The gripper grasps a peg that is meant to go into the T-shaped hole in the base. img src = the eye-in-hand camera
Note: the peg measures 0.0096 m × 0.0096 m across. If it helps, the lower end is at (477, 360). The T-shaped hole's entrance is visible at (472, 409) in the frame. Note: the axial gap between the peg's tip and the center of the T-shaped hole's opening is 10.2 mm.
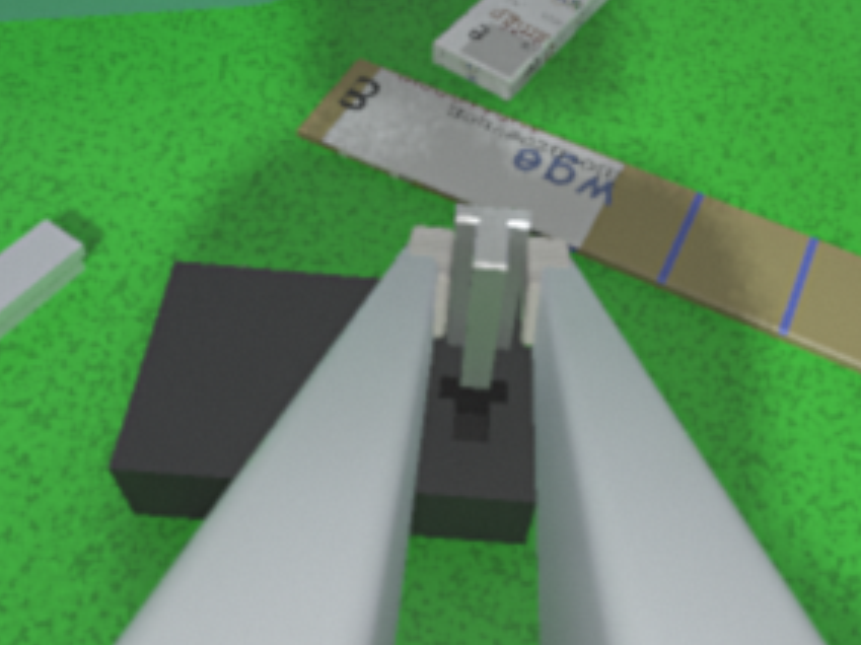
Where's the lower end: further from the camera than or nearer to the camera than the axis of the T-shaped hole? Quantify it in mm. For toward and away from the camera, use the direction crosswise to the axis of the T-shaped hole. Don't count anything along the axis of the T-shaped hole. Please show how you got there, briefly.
Lower end at (477, 360), T-shaped hole at (472, 409)
Gap along the axis ≈ 10.2 mm
Pushed straight in, it lands at (473, 392)
Its miss has a component of 16.7 px further from the camera
Scale that way ≈ 5.67 px/mm
Offset = 16.7 / 5.67 = 2.9 mm
Answer: further, 2.9 mm

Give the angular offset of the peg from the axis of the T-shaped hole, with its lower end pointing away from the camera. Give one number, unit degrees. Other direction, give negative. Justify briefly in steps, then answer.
If it were straight, the peg would be seen about 30° from end-on
It's seen about 30° from end-on
Its tail end leans 30 - 30 = 0°
Answer: 0
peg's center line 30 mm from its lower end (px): (491, 240)
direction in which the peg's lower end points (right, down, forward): [-0.08, 0.62, 0.78]
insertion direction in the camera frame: [-0.08, 0.62, 0.78]
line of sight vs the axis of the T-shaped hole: 28 deg
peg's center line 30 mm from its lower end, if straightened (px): (491, 240)
